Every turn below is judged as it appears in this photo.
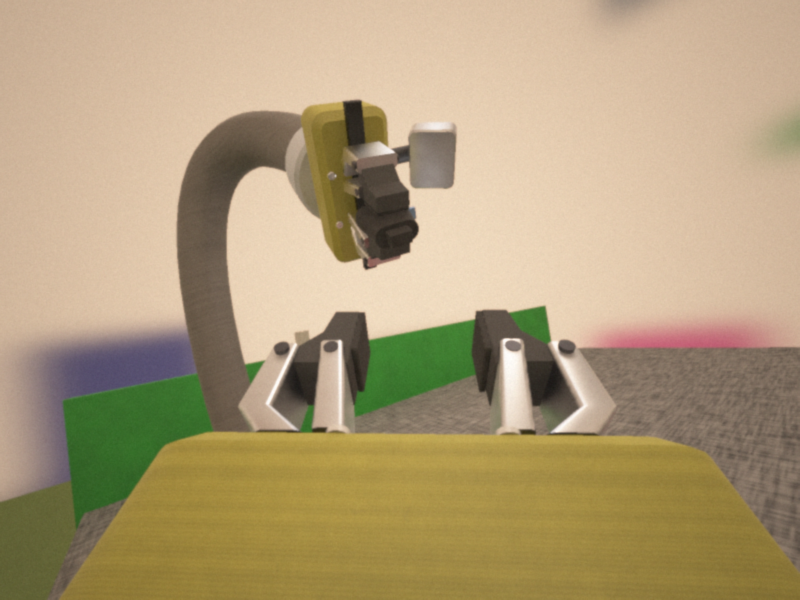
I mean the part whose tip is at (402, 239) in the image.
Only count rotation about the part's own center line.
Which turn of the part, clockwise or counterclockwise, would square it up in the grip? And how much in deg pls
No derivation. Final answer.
clockwise, 6°

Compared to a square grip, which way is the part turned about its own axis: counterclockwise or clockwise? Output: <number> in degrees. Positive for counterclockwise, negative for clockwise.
6
